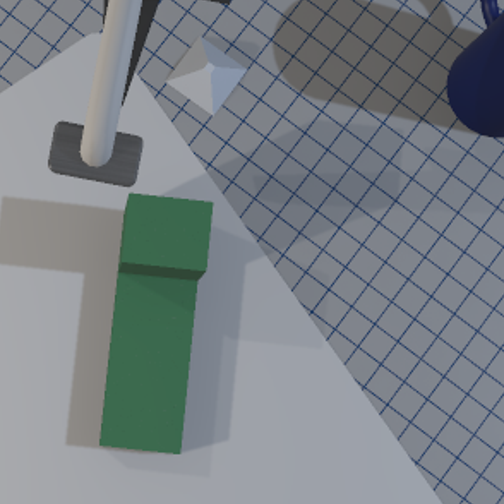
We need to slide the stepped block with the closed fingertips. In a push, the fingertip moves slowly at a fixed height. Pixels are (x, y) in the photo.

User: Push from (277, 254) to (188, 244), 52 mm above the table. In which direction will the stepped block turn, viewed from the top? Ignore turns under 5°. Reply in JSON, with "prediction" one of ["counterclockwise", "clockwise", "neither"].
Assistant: {"prediction": "counterclockwise"}
